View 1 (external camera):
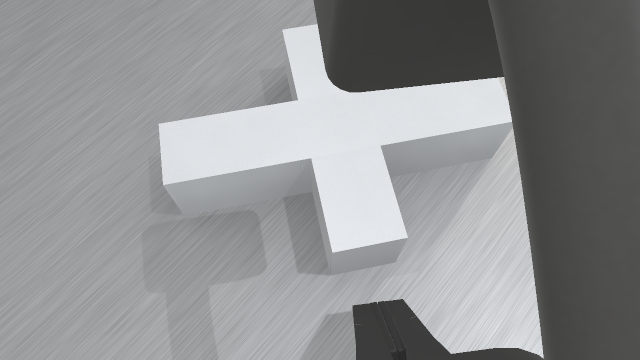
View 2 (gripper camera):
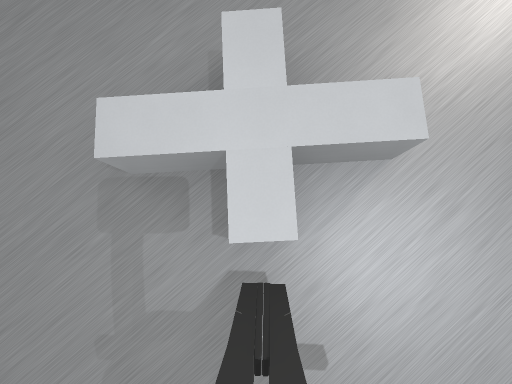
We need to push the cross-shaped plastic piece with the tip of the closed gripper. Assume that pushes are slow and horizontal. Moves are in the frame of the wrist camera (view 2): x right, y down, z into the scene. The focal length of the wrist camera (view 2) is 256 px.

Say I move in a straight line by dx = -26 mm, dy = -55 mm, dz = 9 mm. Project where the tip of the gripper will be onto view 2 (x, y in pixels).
(205, 162)

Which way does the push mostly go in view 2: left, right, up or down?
up

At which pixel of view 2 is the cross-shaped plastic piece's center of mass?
(257, 131)

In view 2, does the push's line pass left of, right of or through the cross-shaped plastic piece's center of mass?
Left of it

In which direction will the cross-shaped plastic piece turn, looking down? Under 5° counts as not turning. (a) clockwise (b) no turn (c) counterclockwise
a
